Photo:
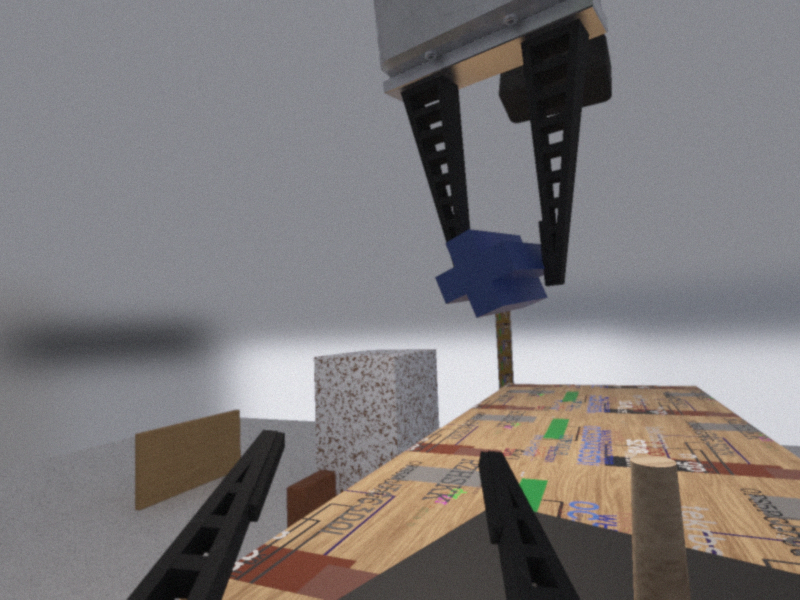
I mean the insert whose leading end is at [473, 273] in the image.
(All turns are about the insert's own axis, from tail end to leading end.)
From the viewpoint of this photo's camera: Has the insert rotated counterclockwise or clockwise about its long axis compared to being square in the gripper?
Counterclockwise
